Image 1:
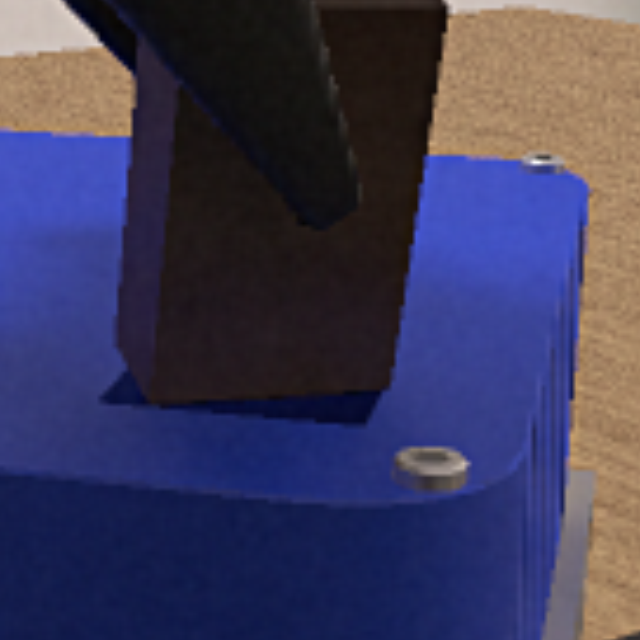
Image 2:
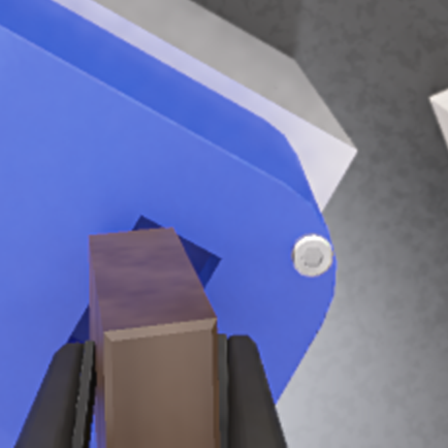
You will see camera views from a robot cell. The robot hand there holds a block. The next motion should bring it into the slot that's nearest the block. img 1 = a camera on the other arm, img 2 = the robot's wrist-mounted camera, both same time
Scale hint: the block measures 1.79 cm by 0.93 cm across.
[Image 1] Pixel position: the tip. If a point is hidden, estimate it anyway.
(250, 373)
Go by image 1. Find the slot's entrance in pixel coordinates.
(245, 391)
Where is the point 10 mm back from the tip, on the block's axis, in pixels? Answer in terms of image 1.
(265, 245)
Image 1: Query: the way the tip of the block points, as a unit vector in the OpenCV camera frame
[-0.08, 0.88, 0.47]
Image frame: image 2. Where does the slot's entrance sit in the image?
(139, 309)
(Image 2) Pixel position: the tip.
(132, 308)
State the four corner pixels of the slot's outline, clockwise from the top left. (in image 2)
(140, 214), (222, 258), (137, 403), (54, 361)
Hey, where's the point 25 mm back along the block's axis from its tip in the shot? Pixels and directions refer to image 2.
(158, 413)
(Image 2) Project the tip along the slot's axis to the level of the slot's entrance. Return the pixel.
(133, 304)
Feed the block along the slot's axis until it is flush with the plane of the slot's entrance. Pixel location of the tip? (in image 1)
(249, 387)
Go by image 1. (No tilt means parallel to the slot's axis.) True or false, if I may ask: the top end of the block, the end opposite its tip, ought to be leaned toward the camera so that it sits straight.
False
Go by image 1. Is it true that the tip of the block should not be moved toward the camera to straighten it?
No
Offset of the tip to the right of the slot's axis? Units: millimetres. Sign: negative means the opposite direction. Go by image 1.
0.3
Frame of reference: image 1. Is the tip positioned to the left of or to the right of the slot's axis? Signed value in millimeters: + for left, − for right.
-0.3
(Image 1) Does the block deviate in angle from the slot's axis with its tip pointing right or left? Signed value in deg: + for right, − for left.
-5
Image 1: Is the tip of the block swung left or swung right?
It's swung left.
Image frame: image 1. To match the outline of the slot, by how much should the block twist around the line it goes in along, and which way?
Clockwise, 31°.
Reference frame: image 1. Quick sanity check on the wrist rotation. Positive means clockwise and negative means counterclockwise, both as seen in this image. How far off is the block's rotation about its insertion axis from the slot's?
-31°
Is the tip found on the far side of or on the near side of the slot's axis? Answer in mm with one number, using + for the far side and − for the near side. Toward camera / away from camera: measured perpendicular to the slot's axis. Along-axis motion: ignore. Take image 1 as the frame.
0.8
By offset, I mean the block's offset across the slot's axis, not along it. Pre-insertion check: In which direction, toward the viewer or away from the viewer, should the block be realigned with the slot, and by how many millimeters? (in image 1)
Toward the viewer, 0.8 mm
